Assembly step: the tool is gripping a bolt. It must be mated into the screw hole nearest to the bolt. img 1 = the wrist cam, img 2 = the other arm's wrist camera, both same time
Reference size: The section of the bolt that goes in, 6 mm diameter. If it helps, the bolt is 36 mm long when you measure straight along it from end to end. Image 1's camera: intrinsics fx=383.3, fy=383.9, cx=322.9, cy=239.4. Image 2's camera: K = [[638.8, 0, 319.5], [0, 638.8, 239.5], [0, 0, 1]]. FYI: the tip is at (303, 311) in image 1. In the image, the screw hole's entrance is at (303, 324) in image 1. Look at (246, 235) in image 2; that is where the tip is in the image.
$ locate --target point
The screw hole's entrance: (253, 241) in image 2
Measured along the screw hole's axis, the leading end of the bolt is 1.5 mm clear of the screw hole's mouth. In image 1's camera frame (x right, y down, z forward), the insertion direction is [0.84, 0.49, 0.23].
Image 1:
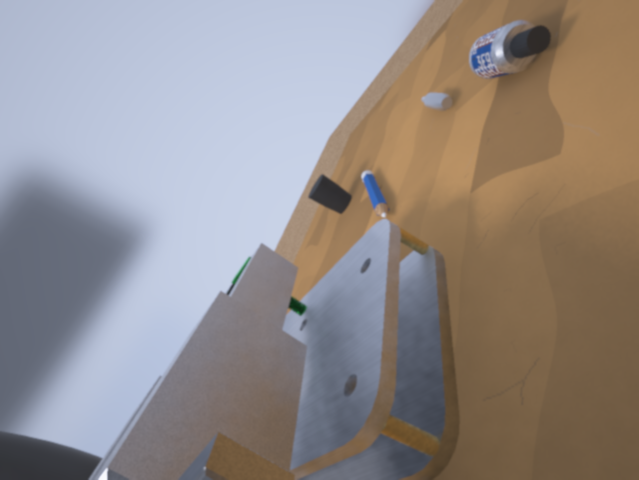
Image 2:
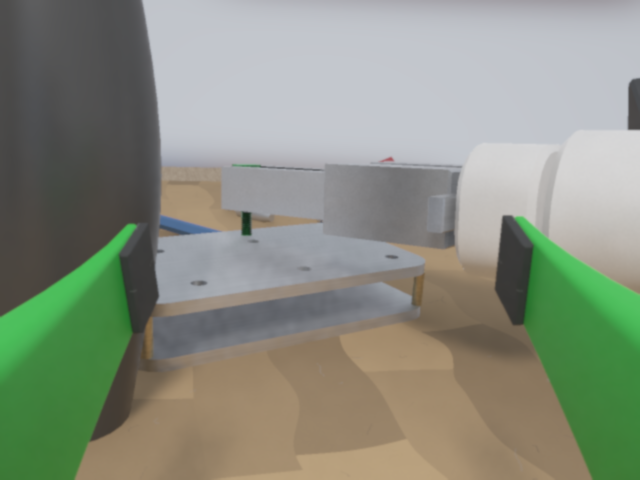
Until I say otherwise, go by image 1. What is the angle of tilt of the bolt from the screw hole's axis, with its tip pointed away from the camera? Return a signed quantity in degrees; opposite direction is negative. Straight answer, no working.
-3
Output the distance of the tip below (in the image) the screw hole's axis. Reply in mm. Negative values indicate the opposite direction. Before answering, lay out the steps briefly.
Tip at (303, 311), screw hole at (303, 324)
Gap along the axis ≈ 1.5 mm
Pushed straight in, it lands at (306, 312)
Its miss has a component of 11.6 px up in the image
Scale that way ≈ 2.19 px/mm
Offset = 11.6 / 2.19 = 5.3 mm
Final answer: -5.3
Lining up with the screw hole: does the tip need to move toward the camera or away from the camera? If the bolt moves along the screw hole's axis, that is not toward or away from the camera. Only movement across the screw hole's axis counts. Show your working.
Image 1: tip at (303, 311), screw hole at (303, 324)
Image 2: tip at (246, 235), screw hole at (253, 241)
Let g be the gap along the axis, d the offset away from image 1's camera, and s the offset downward in image 1
s ≈ -5.3 mm
In image 1 it looks 2.7 mm out along the axis: 0.96 g + 0.29 d = 2.7
In image 2 it looks -3.5 mm across the axis (right is positive): -0.98 d - 0.19 s = -3.5
Solving: g = 1.4 mm, d = 4.6 mm
Final answer: Toward
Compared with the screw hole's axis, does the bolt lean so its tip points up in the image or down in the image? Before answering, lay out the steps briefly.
Tip at (303, 311)
30 mm back along its center line: (250, 276)
If it were straight, that would be at (247, 281)
The difference has a component of 6.4 px up in the image
At about 2.23 px/mm, that's 6.4 / 2.23 = 2.9 mm
Its rear end leans asin(2.9 / 30) = 6° that way, so its tip points down in the image
Final answer: Down
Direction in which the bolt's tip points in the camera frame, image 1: [0.81, 0.57, 0.17]
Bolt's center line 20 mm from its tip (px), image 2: (246, 195)
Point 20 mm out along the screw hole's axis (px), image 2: (254, 202)
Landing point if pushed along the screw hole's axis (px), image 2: (246, 238)
